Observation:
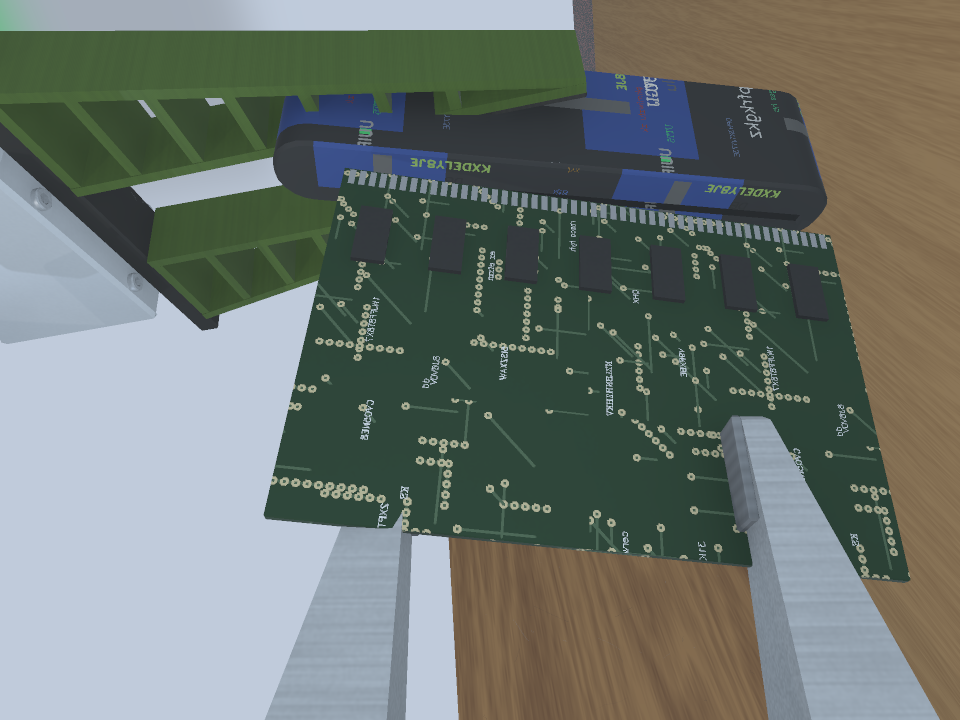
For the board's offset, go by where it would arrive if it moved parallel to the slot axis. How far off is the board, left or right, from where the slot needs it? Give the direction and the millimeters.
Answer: 1.5 mm right

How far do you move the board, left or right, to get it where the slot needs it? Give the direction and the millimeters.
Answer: 1.5 mm left

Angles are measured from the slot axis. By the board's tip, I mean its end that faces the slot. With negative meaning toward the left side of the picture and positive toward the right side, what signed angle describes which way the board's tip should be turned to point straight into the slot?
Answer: -3°

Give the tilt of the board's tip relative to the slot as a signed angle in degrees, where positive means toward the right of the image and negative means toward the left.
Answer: +3°

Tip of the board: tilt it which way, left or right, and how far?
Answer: 3° to the left

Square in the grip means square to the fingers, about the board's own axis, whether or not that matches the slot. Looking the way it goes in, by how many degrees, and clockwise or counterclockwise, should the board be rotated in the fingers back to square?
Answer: It should be rotated 9° counterclockwise back to square.

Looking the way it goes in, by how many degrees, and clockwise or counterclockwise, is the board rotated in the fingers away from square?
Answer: It's rotated 9° clockwise away from square.

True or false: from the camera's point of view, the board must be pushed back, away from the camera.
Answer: True

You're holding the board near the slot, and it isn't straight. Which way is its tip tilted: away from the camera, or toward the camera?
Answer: away

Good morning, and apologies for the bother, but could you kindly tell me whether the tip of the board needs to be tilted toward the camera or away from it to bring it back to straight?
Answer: Toward
